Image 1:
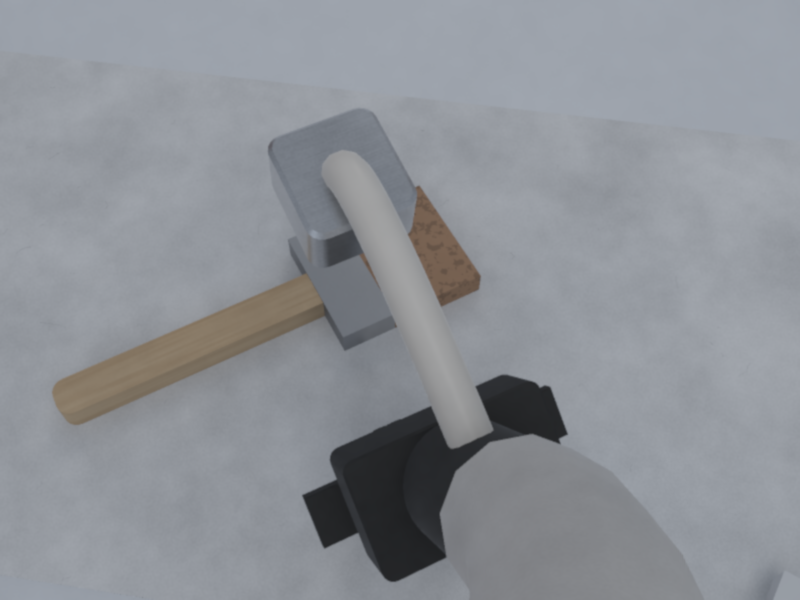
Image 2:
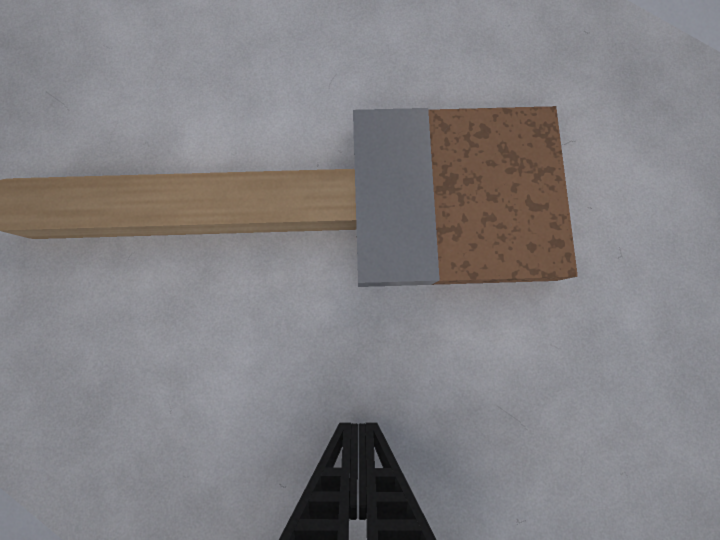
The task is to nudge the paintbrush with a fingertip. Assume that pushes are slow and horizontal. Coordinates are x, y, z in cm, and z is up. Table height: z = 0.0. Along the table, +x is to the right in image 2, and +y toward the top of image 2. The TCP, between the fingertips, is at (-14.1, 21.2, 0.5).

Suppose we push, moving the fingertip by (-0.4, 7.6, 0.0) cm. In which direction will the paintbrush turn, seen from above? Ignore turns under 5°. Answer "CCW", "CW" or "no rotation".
no rotation

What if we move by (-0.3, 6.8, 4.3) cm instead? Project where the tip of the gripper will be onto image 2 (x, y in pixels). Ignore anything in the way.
(347, 173)
